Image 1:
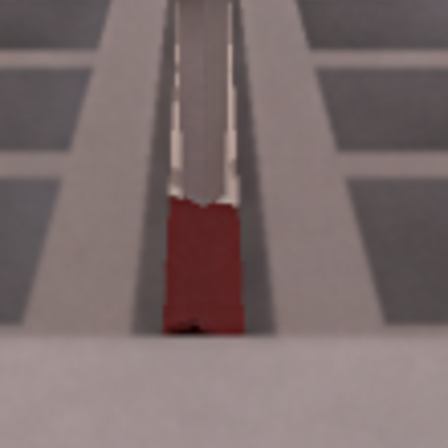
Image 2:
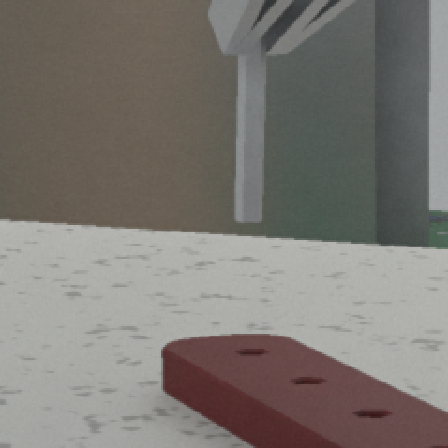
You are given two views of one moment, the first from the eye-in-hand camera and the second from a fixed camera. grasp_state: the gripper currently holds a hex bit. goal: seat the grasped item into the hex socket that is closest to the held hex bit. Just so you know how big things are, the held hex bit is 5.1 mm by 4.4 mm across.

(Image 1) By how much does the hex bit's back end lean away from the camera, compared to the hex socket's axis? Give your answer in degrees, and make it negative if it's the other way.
-1

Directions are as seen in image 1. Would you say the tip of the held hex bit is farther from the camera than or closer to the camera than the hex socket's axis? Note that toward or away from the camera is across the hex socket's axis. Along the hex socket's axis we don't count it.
farther

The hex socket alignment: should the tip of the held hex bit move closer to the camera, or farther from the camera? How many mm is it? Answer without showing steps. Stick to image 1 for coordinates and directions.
closer, 3.7 mm

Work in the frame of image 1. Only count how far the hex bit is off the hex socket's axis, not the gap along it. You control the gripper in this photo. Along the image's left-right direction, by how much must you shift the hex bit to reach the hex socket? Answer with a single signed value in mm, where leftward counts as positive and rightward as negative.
+2.4 mm

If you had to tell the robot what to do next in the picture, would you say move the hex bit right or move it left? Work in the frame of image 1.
I'd say move it left.

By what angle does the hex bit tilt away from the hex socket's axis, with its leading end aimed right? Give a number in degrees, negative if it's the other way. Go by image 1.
-2

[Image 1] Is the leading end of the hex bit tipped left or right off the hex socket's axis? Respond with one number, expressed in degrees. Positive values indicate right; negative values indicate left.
-2

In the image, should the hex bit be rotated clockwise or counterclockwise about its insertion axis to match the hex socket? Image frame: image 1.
clockwise

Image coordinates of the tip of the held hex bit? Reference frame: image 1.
[203, 186]

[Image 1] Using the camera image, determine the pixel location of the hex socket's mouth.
[191, 346]

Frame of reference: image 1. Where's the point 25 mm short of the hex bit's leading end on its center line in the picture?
[203, 31]

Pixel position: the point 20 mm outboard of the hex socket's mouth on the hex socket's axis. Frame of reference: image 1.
[183, 242]

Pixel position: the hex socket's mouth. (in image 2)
[252, 351]

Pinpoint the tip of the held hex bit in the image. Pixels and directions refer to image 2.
[248, 221]

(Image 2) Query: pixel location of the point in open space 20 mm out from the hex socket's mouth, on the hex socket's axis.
[250, 246]

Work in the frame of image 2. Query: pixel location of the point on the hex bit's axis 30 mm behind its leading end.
[252, 59]

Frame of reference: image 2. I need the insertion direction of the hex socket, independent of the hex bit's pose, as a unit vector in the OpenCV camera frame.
[0.00, 0.97, 0.23]

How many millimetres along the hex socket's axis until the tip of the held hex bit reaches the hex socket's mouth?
23.9 mm

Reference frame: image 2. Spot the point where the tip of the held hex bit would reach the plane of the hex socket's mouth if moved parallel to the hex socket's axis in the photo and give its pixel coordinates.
[250, 347]

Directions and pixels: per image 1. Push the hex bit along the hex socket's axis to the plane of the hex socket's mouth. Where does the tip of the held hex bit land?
[211, 313]

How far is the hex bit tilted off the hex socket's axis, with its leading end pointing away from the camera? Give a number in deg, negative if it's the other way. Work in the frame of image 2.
0

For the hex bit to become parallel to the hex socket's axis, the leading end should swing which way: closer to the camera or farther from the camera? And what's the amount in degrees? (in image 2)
0°
